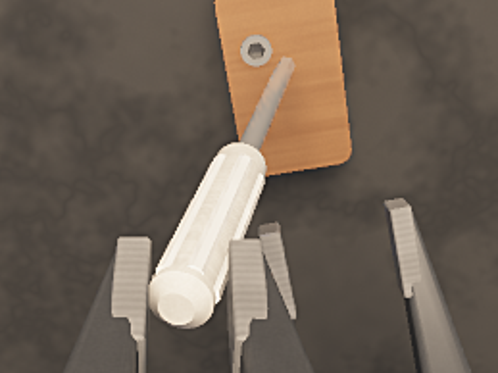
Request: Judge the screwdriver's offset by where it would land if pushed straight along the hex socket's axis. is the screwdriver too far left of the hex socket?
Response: no
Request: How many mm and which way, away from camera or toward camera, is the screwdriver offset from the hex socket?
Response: 2.3 mm away from the camera.
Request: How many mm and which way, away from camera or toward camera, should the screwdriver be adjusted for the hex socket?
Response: 2.3 mm toward the camera.
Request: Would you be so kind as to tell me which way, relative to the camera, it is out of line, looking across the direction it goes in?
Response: Away from the camera
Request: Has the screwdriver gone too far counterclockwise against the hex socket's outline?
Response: No
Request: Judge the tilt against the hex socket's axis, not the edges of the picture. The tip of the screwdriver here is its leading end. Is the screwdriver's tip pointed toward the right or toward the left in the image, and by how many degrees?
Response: Toward the right, 13°
